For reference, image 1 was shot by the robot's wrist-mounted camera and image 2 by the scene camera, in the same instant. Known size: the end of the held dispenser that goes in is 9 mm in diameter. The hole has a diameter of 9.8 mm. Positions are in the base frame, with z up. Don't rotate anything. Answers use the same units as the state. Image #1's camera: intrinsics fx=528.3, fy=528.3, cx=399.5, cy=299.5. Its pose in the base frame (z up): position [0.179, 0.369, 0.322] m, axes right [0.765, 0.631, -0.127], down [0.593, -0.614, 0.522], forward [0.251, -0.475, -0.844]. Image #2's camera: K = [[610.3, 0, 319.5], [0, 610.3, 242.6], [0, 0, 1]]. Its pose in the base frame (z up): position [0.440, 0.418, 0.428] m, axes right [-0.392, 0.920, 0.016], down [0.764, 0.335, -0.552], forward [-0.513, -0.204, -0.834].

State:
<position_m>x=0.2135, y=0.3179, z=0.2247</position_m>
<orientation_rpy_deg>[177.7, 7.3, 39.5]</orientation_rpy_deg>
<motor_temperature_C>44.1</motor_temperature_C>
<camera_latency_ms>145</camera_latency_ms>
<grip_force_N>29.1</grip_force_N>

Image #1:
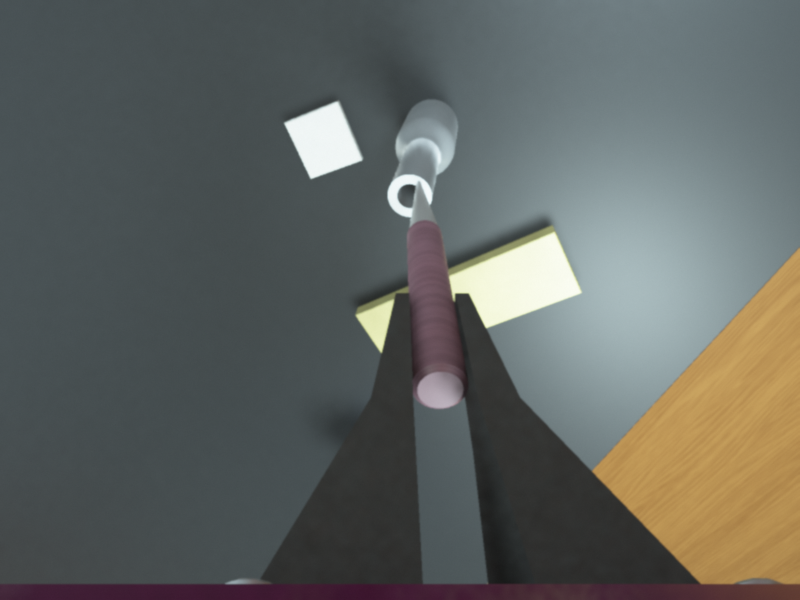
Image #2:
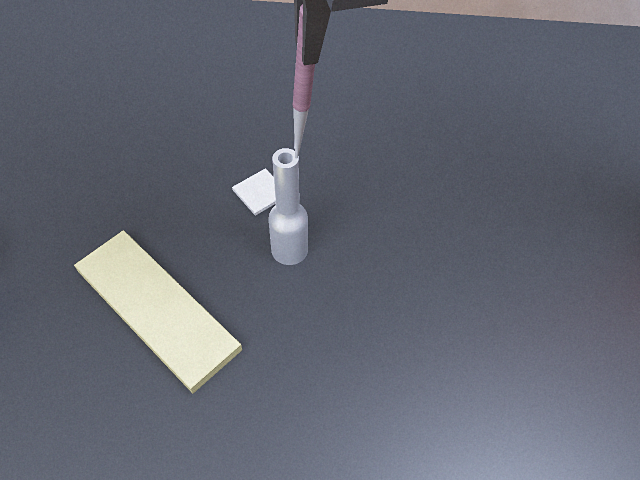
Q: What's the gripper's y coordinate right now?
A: 0.3179
